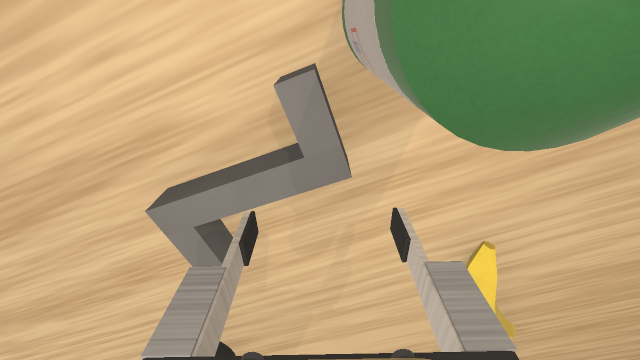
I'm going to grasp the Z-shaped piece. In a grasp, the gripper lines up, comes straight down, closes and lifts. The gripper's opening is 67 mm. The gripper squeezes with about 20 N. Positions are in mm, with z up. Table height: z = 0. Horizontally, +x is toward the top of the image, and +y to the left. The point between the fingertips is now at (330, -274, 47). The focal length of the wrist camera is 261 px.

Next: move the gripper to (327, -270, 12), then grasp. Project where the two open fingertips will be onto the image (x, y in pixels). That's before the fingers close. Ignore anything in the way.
(263, 190) and (371, 187)

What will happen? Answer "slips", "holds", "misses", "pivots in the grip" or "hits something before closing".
hits something before closing
